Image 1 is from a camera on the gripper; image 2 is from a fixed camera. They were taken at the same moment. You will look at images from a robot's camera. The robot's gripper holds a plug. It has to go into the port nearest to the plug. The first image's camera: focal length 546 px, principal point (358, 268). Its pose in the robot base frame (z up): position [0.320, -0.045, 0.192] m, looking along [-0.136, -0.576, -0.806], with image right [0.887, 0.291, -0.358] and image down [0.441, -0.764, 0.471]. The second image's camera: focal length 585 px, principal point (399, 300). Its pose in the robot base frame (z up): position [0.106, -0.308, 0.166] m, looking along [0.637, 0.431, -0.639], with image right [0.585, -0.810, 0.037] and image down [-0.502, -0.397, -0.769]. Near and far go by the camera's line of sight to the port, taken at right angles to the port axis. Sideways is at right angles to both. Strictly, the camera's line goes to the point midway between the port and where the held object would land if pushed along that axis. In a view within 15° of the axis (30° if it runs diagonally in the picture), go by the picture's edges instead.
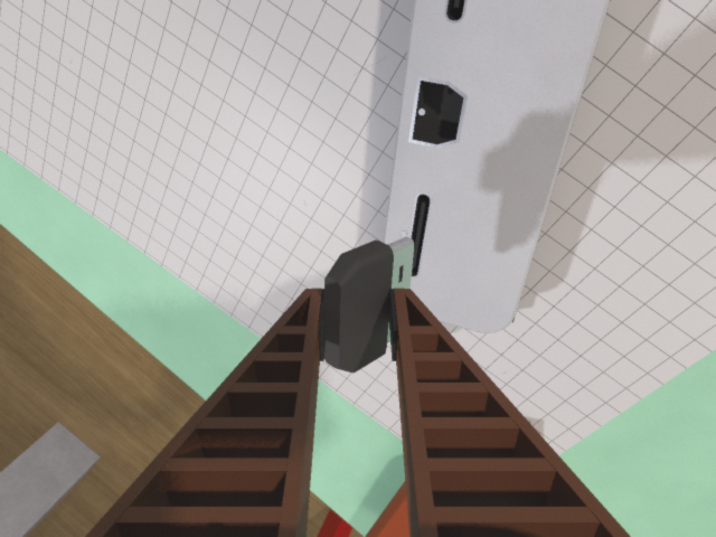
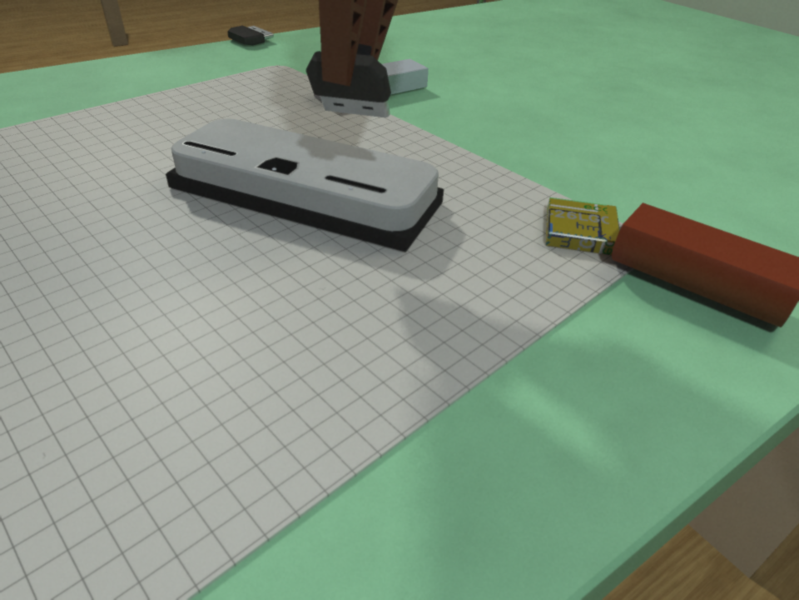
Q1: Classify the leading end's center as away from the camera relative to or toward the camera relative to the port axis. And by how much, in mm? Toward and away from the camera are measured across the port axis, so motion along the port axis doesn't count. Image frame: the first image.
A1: 3.2 mm toward
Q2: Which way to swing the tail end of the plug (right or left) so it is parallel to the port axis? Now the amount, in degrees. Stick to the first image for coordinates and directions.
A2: 23.1° right
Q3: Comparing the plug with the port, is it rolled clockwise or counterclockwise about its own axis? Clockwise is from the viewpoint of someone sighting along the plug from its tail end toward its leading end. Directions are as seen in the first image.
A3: counterclockwise
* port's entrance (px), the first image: (417, 237)
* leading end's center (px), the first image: (404, 286)
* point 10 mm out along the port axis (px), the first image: (409, 249)
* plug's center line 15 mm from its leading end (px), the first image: (370, 304)
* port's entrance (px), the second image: (355, 184)
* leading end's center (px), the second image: (356, 111)
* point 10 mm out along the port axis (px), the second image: (354, 165)
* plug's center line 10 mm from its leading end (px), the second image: (352, 94)
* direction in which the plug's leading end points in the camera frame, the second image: [0.14, 0.47, 0.87]
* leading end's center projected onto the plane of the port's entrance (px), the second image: (357, 178)
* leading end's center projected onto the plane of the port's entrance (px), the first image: (433, 237)
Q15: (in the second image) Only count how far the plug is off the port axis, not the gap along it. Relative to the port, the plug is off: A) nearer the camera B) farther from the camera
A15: B
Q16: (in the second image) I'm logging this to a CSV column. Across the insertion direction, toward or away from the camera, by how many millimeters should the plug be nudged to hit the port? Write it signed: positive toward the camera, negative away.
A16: 5.7
